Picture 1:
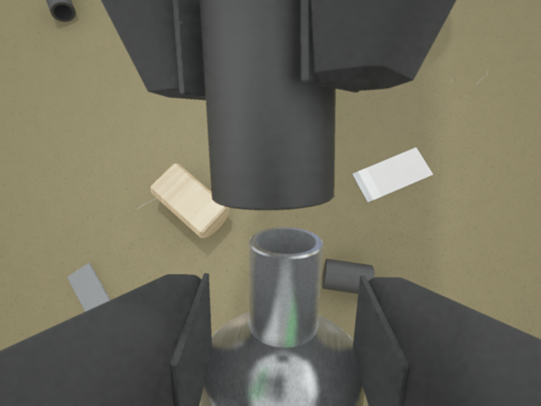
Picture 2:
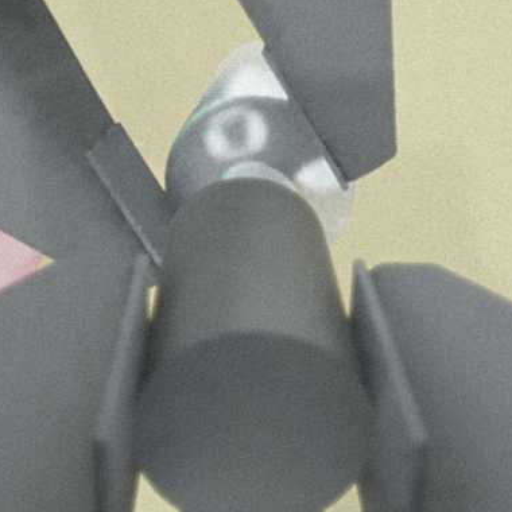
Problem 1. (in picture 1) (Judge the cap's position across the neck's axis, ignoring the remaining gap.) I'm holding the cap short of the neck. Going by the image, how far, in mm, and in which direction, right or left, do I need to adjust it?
2.1 mm, right
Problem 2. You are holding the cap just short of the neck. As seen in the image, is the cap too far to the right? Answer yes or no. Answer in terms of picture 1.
No
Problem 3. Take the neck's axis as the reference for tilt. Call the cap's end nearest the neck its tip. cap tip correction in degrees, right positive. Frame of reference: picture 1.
-2
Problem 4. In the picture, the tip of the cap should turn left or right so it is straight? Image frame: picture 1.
left
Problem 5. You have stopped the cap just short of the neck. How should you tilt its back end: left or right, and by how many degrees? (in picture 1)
Right, 2°
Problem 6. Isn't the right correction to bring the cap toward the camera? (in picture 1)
No
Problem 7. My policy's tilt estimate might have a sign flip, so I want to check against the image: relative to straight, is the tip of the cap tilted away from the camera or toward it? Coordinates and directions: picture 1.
The tip is tilted toward the camera.
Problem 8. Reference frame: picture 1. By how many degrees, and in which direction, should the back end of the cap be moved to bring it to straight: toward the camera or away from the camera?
6°, toward the camera
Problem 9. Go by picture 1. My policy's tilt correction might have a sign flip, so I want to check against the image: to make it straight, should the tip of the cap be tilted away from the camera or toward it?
The tip should be tilted away from the camera.
